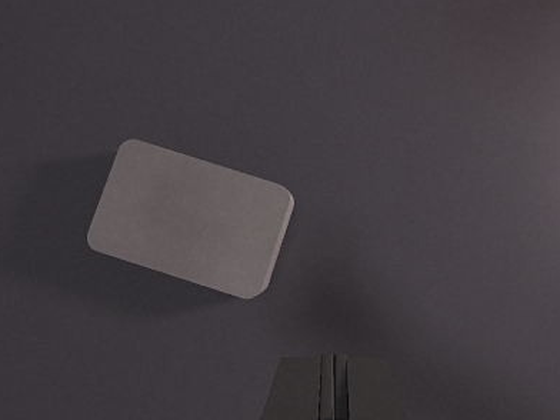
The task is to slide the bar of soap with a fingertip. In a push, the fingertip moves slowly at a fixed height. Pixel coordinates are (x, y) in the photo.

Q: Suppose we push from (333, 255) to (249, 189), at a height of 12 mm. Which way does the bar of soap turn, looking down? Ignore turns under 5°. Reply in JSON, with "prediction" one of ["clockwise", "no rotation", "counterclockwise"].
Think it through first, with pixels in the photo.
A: In the photo, it goes mostly left.
The center of mass is at (195, 219).
The push's line passes above the center of mass.
Pushing left, above the center of mass, turns it counterclockwise.
Answer: {"prediction": "counterclockwise"}
